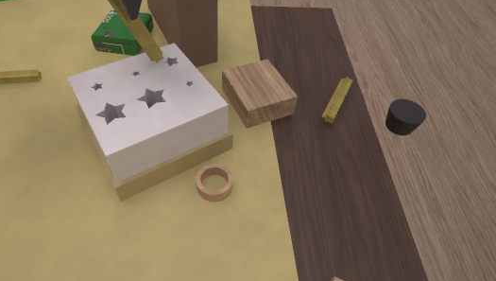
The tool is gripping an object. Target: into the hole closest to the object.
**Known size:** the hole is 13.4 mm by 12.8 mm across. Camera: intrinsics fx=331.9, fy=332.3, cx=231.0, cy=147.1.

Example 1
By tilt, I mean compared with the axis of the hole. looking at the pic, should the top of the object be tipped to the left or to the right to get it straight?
right

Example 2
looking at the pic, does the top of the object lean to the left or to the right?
left

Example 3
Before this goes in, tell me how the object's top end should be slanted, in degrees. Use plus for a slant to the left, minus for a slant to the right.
-21°

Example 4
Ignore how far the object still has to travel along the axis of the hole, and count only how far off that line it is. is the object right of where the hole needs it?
no

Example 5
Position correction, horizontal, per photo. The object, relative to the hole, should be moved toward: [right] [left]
Right
